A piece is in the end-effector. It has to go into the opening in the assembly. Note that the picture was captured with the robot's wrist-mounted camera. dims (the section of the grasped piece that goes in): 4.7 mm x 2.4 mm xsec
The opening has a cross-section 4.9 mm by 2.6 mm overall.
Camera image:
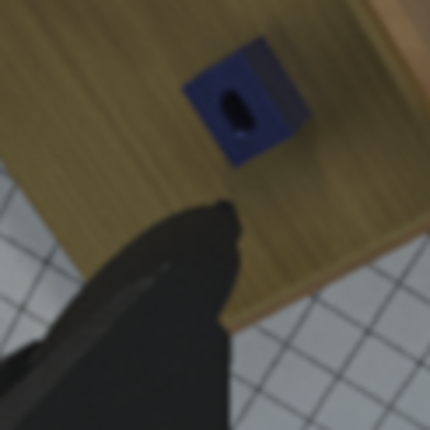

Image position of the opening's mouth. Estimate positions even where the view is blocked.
(235, 112)

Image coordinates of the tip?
(229, 217)

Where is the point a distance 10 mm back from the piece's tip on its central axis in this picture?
(199, 252)

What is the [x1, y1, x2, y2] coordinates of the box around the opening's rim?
[217, 90, 254, 134]

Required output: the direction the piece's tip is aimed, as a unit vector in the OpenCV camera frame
[0.10, -0.38, 0.92]

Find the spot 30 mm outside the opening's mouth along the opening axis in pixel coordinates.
(137, 205)

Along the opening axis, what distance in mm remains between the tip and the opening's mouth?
6 mm

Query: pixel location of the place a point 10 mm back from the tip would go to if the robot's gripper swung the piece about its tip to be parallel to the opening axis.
(199, 252)

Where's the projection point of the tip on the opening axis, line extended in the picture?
(219, 128)

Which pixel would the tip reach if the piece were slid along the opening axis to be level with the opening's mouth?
(245, 199)

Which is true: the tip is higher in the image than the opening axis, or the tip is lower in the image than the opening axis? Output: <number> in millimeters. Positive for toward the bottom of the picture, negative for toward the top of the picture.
9

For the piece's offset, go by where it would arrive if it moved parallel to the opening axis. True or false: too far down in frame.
True

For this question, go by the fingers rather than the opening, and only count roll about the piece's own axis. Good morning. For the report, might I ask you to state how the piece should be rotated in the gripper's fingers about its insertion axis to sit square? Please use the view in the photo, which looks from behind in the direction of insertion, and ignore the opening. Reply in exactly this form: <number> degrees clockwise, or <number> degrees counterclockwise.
16 degrees counterclockwise

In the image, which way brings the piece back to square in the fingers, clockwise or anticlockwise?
anticlockwise

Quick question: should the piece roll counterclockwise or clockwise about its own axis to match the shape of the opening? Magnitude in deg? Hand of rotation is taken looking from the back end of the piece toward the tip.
counterclockwise, 16°

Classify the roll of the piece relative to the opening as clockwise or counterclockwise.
clockwise

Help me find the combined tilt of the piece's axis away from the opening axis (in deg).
0°
